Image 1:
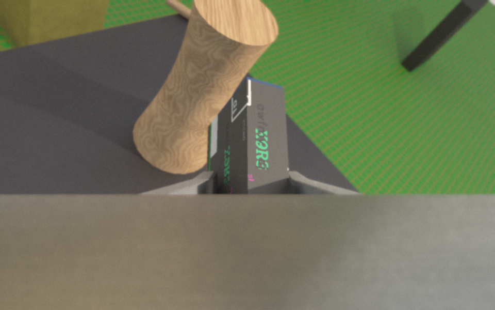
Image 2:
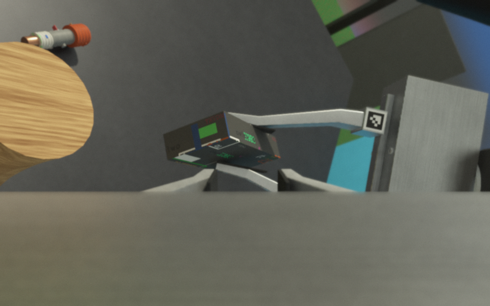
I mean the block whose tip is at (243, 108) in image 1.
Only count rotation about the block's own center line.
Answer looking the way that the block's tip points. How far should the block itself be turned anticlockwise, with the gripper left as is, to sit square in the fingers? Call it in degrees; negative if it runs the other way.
26
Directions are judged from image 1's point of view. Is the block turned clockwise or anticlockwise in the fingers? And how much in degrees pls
26° clockwise
